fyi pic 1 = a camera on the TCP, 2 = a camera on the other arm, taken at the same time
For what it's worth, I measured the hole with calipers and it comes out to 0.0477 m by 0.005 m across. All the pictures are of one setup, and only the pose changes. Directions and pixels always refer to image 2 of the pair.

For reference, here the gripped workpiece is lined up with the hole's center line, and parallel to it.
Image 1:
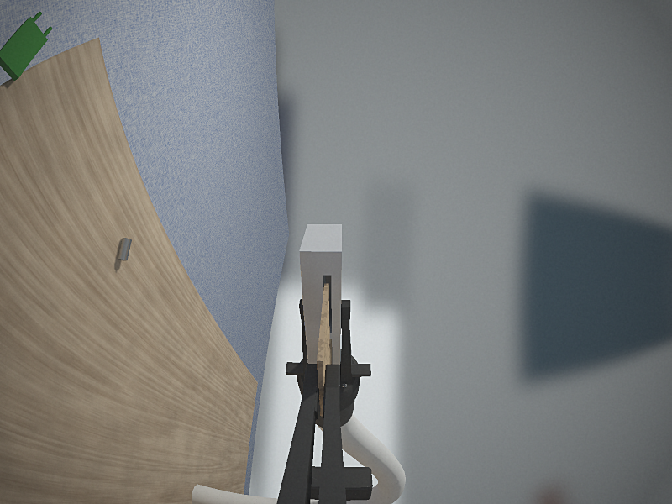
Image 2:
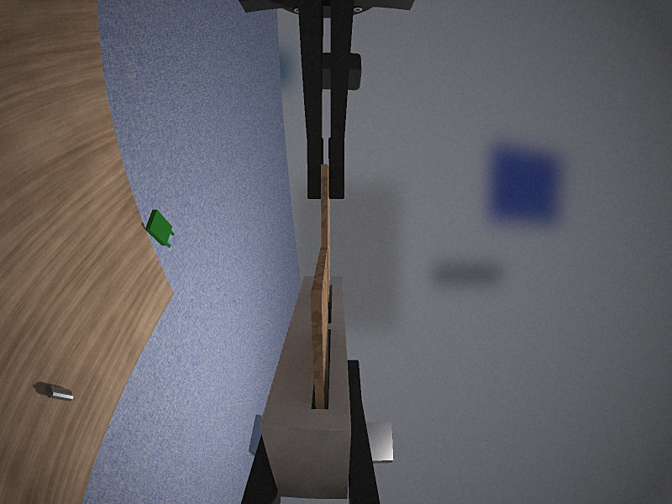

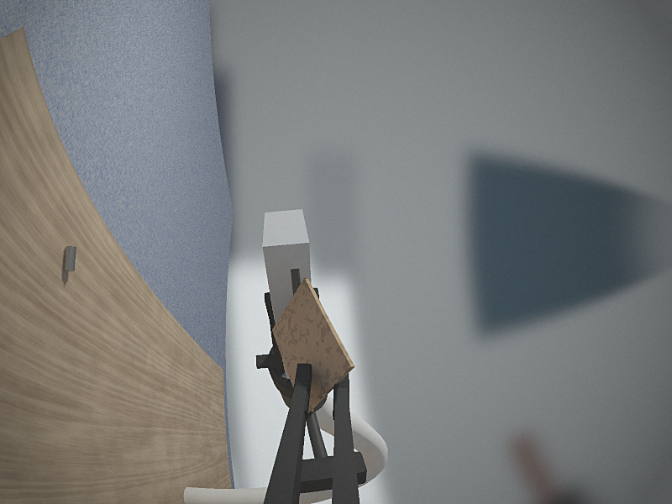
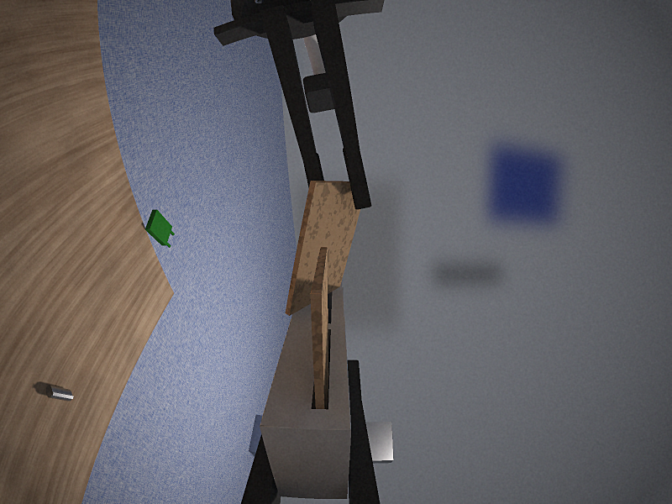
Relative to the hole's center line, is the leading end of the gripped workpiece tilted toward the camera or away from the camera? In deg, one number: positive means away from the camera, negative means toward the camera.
+7
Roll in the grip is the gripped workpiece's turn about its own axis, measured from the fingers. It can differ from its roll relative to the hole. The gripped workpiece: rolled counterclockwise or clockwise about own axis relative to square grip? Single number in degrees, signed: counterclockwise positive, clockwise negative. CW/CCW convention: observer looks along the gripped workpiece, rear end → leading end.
-34
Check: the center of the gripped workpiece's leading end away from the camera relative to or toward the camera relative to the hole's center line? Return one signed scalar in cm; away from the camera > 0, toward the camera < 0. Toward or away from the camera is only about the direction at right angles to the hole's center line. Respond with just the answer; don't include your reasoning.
-0.11
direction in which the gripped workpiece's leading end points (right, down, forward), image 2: [-0.22, 0.91, 0.35]
